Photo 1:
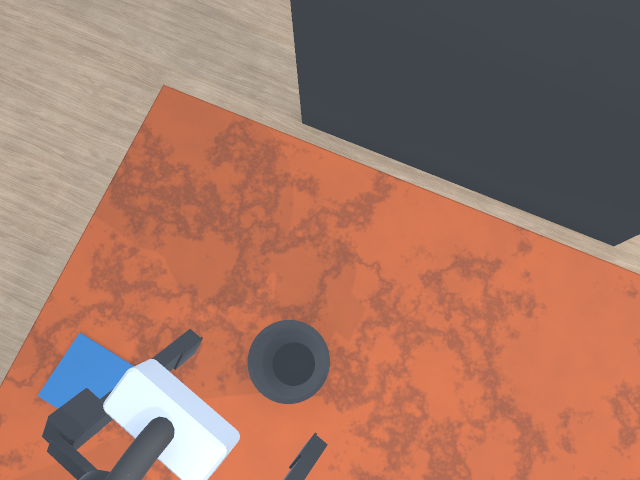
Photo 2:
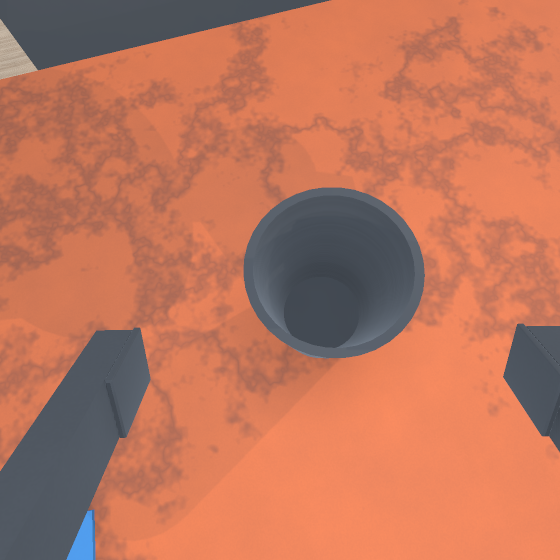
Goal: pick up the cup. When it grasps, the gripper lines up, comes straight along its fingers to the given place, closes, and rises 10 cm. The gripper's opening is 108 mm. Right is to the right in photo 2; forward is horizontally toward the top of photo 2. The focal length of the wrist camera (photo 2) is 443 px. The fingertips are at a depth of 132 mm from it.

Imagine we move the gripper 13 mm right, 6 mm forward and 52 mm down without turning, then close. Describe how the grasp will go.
It slips out as the fingers close.

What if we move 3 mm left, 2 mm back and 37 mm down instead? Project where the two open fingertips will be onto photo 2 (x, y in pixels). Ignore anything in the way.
(168, 371) and (456, 369)

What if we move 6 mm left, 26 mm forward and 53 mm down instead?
(176, 311) and (428, 308)

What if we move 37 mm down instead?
(176, 367) and (463, 365)

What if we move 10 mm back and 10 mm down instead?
(153, 391) and (499, 389)
